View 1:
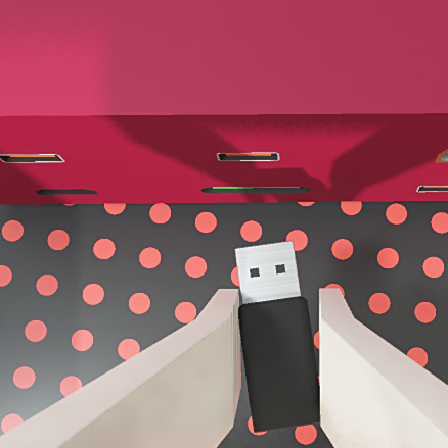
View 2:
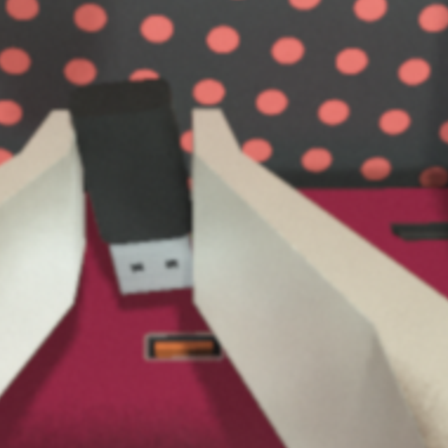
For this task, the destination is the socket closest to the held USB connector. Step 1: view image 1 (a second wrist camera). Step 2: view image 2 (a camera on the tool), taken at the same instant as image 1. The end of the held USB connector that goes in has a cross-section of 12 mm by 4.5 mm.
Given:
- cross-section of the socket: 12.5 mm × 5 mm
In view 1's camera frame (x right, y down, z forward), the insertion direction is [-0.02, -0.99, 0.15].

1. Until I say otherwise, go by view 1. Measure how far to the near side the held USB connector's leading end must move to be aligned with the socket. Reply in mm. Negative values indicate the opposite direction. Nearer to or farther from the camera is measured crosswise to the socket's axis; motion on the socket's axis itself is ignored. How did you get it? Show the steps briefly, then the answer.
View 1: tip at (264, 246), socket at (248, 156)
View 2: tip at (160, 279), socket at (184, 346)
Let g be the gap along the axis, d the offset away from view 1's camera, and s the offset to the right in view 1
s ≈ 3.3 mm
In view 1 it looks 18.2 mm out along the axis: 0.96 g + 0.3 d = 18.2
In view 2 it looks 10.3 mm out along the axis: 0.66 g + 0.75 d + 0.05 s = 10.3
Solving: g = 20.3 mm, d = -4.4 mm
Final answer: -4.4
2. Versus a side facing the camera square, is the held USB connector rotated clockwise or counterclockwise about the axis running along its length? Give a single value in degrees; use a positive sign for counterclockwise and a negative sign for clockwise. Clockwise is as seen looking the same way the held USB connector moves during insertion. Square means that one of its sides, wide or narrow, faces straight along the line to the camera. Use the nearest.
1
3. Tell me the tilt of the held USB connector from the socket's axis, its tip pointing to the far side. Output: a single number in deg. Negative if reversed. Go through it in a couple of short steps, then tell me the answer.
If it were straight, the held USB connector would be seen about 79° from end-on
It's seen about 76° from end-on
Its rear end leans 79 - 76 = 3° to the near side, so its tip points to the far side
Final answer: 3
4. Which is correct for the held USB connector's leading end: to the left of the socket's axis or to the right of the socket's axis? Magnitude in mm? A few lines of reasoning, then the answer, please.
Tip at (264, 246), socket at (248, 156)
Gap along the axis ≈ 20.5 mm
Pushed straight in, it lands at (264, 150)
Its miss has a component of 15.7 px right
Scale that way ≈ 4.74 px/mm
Offset = 15.7 / 4.74 = 3.3 mm
Final answer: 3.3 mm right
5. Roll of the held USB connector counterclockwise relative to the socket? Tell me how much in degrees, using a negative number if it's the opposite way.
0
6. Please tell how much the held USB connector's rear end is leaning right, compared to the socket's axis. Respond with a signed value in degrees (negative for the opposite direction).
7
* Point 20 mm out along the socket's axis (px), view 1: (248, 248)
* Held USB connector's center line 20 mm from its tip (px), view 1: (277, 341)
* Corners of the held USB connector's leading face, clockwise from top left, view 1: (234, 247), (293, 239), (293, 245), (236, 253)
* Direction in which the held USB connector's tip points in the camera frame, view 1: [-0.15, -0.97, 0.18]
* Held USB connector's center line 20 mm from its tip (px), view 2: (139, 188)
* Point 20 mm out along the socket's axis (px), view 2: (183, 262)
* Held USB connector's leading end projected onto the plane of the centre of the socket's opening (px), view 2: (162, 366)
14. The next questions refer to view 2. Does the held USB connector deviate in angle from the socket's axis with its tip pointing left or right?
Right
